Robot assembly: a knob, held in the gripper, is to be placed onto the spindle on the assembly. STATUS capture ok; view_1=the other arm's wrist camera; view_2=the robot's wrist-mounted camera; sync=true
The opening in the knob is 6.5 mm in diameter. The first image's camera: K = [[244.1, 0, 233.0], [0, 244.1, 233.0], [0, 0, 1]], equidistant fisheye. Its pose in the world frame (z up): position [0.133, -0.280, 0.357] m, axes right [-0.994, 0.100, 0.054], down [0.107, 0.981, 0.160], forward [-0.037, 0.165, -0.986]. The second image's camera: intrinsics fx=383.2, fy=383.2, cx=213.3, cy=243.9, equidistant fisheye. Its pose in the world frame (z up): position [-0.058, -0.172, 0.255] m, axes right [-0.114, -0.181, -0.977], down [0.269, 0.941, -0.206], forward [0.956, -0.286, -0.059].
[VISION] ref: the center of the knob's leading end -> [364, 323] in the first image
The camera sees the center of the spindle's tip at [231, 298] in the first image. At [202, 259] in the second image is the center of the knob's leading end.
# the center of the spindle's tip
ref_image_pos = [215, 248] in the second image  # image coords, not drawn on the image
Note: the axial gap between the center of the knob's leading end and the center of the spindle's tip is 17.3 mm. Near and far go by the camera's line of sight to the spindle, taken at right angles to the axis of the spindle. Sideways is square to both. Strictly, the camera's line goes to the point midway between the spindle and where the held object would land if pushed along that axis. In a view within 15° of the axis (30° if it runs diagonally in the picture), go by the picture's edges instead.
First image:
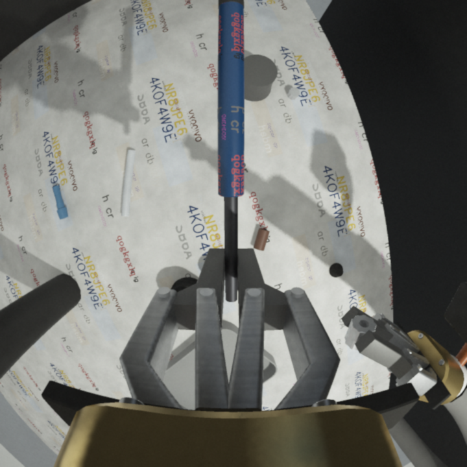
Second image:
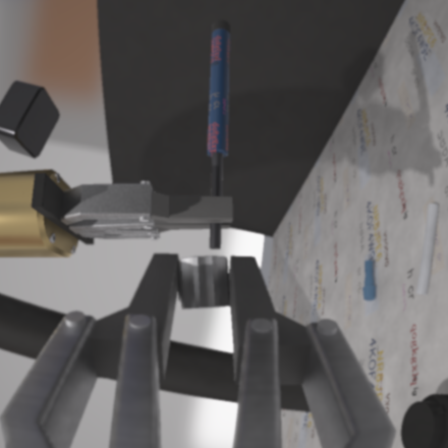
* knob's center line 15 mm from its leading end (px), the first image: [356, 340]
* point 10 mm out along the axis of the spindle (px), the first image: [231, 314]
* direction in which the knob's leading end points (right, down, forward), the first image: [0.00, -0.91, -0.41]
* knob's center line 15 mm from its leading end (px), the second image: [205, 307]
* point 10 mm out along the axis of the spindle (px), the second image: [214, 267]
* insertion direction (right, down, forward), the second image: [0.03, -0.98, 0.19]
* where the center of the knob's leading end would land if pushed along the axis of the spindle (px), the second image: [204, 206]
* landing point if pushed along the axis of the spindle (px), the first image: [372, 299]

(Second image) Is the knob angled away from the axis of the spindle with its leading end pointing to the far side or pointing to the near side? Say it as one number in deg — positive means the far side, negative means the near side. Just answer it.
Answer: 0

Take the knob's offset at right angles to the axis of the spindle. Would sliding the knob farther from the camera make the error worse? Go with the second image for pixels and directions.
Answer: No

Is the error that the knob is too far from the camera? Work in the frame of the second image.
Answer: No

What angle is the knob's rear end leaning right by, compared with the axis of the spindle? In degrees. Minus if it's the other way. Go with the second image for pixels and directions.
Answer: 5

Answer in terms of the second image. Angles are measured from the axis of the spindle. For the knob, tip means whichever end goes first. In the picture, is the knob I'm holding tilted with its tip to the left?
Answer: Yes
